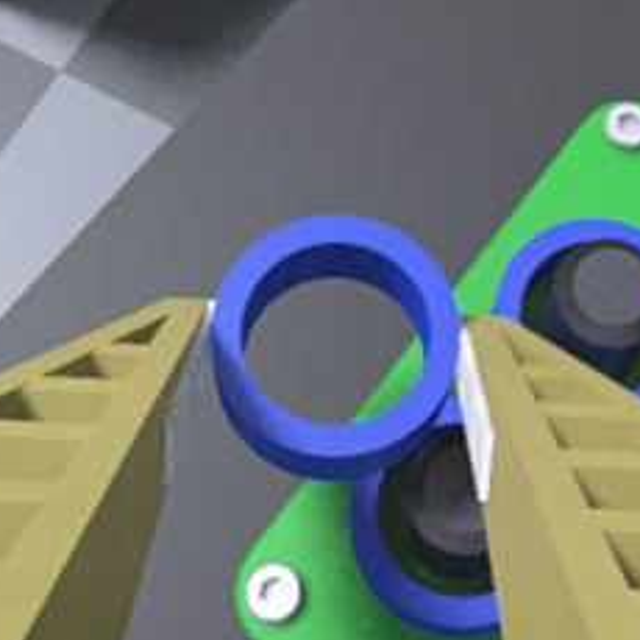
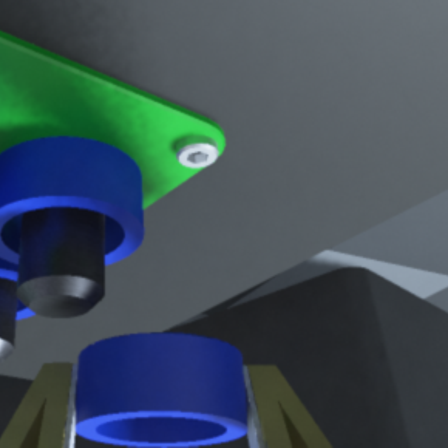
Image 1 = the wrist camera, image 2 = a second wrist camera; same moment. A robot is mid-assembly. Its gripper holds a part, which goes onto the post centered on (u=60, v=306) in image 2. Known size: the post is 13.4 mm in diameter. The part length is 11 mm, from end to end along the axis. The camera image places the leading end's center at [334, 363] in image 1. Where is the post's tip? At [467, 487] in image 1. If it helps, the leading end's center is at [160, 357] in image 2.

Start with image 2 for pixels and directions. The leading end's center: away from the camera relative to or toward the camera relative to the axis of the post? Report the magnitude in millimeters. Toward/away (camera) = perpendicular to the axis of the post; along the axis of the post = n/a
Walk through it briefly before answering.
Leading end at [160, 357], post at [60, 306]
Gap along the axis ≈ 3.9 mm
Pushed straight on, it lands at [158, 332]
Its miss has a component of 27.9 px away from the camera
Scale that way ≈ 2.33 px/mm
Offset = 27.9 / 2.33 = 12.0 mm
So: away, 12.0 mm
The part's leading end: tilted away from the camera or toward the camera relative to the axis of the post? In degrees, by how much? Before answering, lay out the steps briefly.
Leading end at [160, 357]
10 mm back along its center line: [161, 426]
If it were straight, that would be at [163, 425]
The difference has a component of 0.6 px away from the camera
At about 1.69 px/mm, that's 0.6 / 1.69 = 0.4 mm
Its rear end leans asin(0.4 / 10) = 2° that way, so its leading end points toward the camera
So: toward, 2°
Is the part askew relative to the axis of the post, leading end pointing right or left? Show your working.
Leading end at [160, 357]
10 mm back along its center line: [161, 426]
If it were straight, that would be at [163, 425]
The difference has a component of 2.5 px left
At about 6.63 px/mm, that's 2.5 / 6.63 = 0.4 mm
Its rear end leans asin(0.4 / 10) = 2° that way, so its leading end points right
So: right
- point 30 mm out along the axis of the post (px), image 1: [487, 420]
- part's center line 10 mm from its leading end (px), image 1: [336, 332]
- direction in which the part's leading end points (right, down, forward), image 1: [-0.07, 0.49, 0.87]
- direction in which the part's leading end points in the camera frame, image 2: [0.01, -0.80, 0.61]
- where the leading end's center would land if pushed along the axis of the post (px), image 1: [334, 372]
